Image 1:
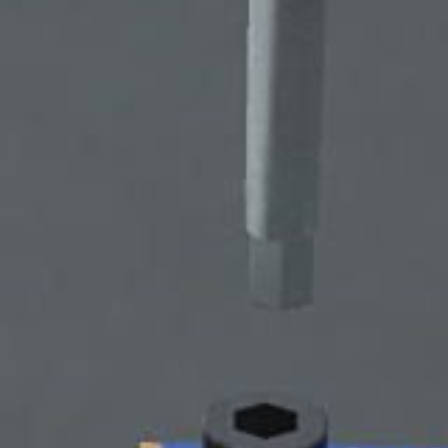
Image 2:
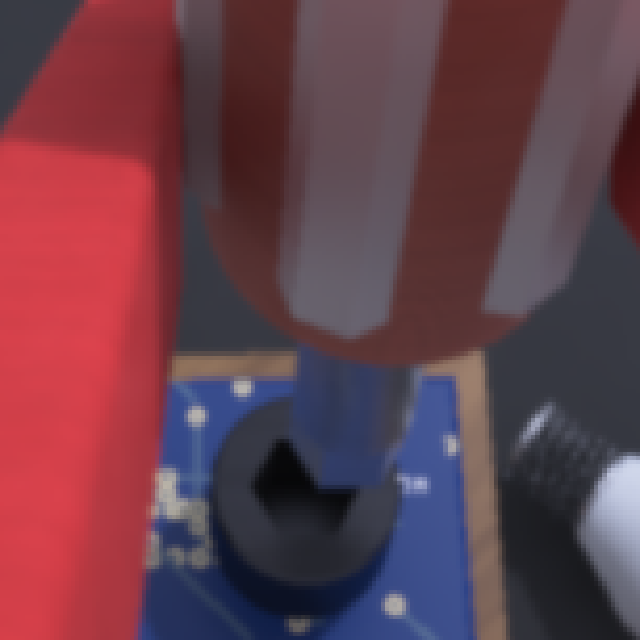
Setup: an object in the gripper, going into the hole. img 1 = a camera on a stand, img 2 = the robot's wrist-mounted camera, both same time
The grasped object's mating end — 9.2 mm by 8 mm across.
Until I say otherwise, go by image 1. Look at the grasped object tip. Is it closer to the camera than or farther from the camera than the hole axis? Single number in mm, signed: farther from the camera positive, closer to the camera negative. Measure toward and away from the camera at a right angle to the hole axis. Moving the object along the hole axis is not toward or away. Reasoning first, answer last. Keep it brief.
Image 1: bottom at [280, 296], hole at [265, 420]
Image 2: bottom at [346, 440], hole at [306, 486]
Let g be the gap along the axis, d the offset away from image 1's camera, and s the offset to the right in image 1
s ≈ 1.4 mm
In image 1 it looks 15.8 mm out along the axis: 0.86 g + 0.5 d = 15.8
In image 2 it looks 2.6 mm across the axis (right is positive): 0.98 d + 0.18 s = 2.6
Solving: g = 17.0 mm, d = 2.4 mm
Answer: 2.4
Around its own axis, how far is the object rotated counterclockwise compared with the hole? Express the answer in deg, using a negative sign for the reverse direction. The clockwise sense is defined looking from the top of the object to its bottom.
0
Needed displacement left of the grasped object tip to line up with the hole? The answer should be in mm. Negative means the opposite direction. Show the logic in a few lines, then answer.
Bottom at [280, 296], hole at [265, 420]
Gap along the axis ≈ 16.9 mm
Pushed straight in, it lands at [277, 411]
Its miss has a component of 11.2 px right
Scale that way ≈ 7.72 px/mm
Offset = 11.2 / 7.72 = 1.5 mm
Answer: 1.5
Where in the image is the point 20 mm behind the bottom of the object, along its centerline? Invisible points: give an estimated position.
[283, 152]
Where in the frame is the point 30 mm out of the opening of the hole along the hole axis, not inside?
[270, 210]
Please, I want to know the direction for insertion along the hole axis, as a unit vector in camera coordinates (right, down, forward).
[-0.06, 0.85, 0.53]
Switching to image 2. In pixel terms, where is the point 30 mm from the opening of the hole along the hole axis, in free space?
[325, 364]
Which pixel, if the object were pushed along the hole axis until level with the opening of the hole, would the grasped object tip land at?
[334, 503]
